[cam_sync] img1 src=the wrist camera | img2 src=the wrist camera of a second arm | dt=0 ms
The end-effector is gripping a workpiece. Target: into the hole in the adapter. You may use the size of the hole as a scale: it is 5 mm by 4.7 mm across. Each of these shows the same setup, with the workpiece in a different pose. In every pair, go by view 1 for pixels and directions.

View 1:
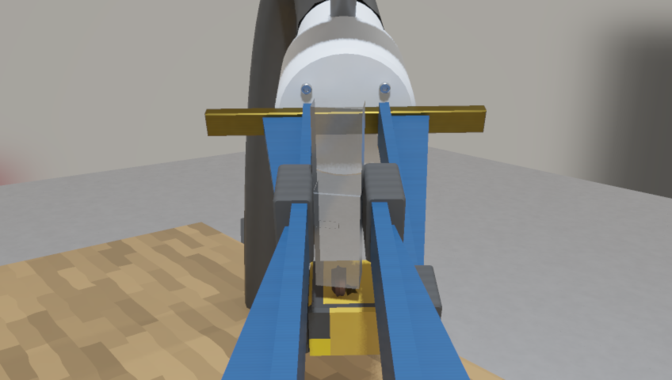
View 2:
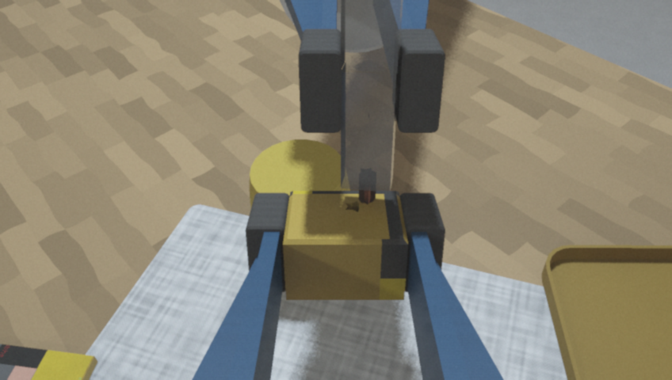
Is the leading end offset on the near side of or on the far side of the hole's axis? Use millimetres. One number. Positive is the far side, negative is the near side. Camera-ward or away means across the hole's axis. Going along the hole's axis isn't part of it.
-1.9

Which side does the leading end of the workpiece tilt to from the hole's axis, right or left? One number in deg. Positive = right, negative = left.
0

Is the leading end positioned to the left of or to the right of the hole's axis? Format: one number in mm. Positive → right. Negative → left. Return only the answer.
-2.9

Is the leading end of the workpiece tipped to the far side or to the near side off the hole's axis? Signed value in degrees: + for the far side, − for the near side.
0

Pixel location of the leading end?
(339, 293)

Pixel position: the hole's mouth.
(350, 289)

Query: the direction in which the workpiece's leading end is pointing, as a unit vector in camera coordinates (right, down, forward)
[0.01, 0.87, 0.50]

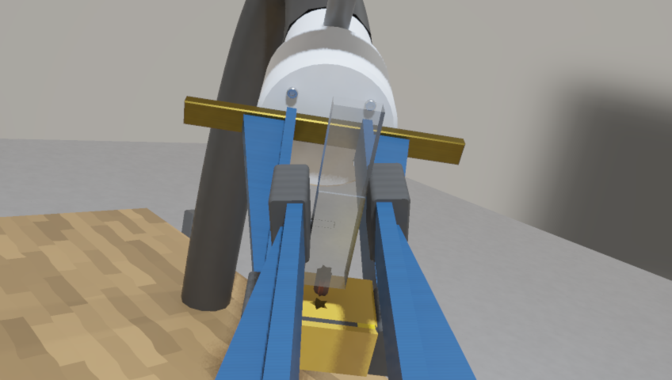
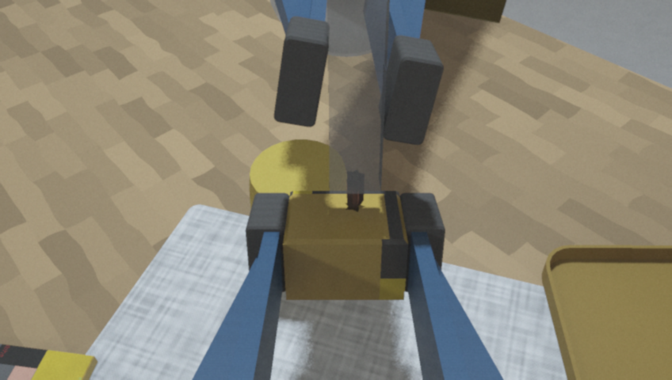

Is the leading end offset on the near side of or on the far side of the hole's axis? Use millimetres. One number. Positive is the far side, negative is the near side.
2.1

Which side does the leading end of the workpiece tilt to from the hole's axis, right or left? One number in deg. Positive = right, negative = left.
0

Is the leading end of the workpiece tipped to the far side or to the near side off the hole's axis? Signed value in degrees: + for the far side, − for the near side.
0

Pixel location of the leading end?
(320, 293)

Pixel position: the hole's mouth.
(319, 303)

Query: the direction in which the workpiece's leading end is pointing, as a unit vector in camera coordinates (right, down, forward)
[-0.17, 0.86, 0.47]

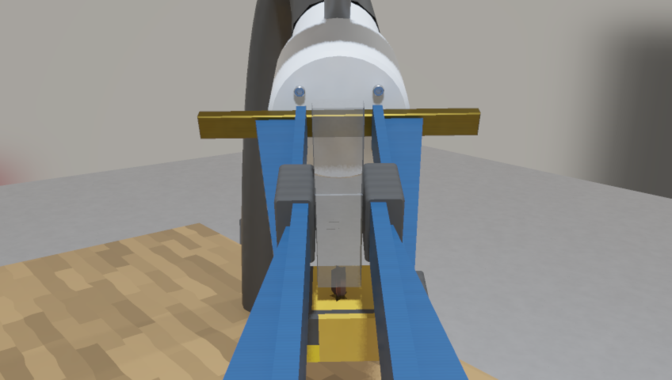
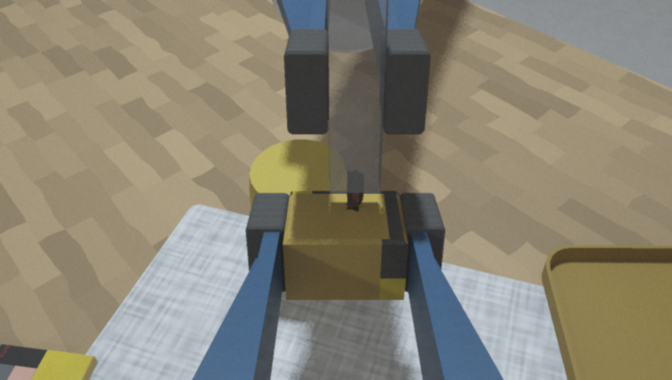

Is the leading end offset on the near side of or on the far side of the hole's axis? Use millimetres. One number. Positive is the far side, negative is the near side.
0.0

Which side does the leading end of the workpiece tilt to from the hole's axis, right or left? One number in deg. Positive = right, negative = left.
0

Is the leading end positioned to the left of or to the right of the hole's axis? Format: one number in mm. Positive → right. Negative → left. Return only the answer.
0.0

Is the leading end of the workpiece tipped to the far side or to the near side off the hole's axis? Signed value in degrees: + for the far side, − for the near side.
0

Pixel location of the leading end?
(339, 293)

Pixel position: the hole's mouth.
(339, 295)

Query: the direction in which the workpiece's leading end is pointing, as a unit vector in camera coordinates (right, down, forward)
[0.01, 0.87, 0.50]
